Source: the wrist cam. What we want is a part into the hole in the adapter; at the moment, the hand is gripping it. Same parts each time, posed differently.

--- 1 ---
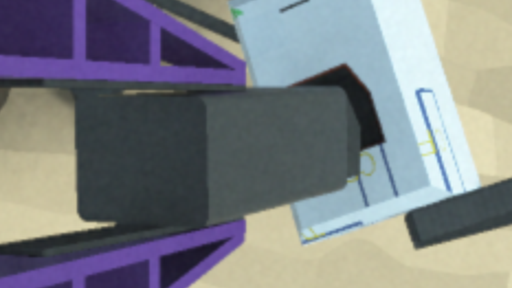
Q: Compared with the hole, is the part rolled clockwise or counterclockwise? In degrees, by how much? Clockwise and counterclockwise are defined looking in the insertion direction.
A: 20 deg clockwise
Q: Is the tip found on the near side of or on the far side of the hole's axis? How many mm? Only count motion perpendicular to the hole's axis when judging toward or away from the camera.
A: 0.5 mm to the near side
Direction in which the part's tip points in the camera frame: [0.37, -0.04, 0.93]
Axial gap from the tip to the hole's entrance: 5.1 mm

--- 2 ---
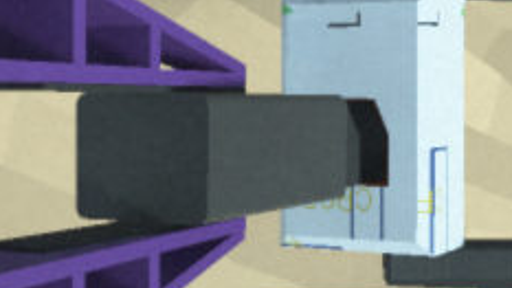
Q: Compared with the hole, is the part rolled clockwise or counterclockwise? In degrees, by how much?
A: 0 deg
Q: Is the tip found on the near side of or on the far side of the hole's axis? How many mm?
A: 0.0 mm
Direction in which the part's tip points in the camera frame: [0.37, 0.00, 0.93]
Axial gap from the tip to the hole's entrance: 9.2 mm

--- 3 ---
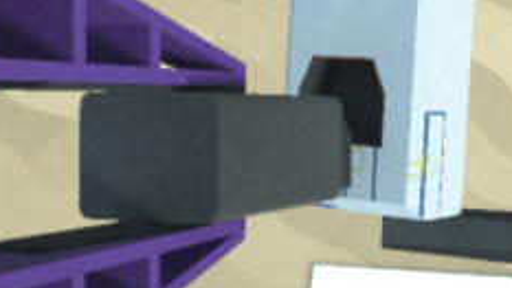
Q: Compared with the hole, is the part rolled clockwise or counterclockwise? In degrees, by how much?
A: 3 deg counterclockwise
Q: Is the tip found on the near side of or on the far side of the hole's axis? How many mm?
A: 0.7 mm to the far side
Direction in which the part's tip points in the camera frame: [0.31, 0.01, 0.95]
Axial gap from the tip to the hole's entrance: 8.7 mm

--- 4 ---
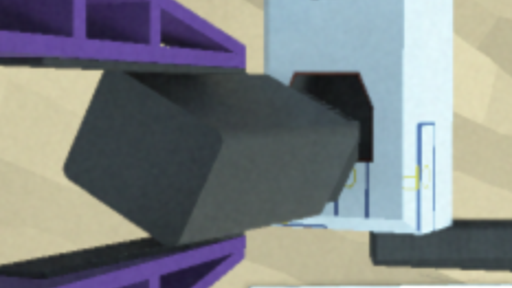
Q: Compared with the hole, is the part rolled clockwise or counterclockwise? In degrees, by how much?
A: 27 deg clockwise
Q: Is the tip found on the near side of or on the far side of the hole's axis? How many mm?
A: 0.3 mm to the far side
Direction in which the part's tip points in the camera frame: [0.37, 0.00, 0.93]
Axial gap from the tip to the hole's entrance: 3.1 mm

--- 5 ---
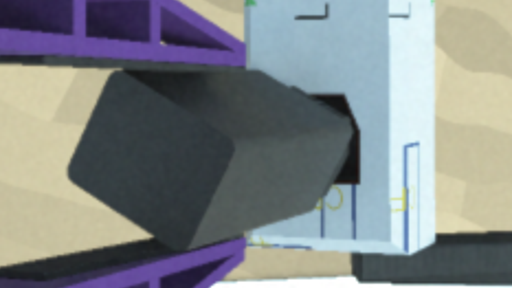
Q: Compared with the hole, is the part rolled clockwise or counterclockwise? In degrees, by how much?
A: 29 deg clockwise
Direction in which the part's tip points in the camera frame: [0.30, -0.03, 0.95]
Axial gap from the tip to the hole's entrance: 1.9 mm

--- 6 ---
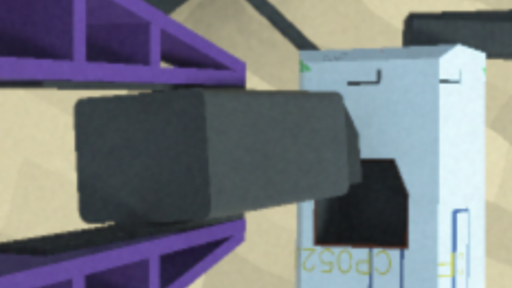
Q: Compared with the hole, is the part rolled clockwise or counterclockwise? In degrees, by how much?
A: 3 deg counterclockwise
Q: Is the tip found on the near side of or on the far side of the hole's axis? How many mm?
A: 5.0 mm to the far side
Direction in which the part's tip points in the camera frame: [0.37, 0.00, 0.93]
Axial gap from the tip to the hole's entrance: 6.2 mm

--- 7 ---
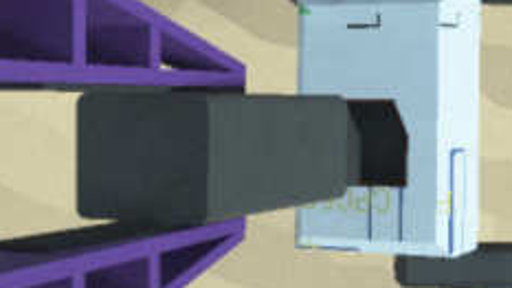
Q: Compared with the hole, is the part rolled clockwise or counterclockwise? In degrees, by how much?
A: 0 deg
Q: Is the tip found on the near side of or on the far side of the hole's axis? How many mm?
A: 3.4 mm to the far side
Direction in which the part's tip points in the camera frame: [0.37, 0.00, 0.93]
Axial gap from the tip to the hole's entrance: 10.2 mm
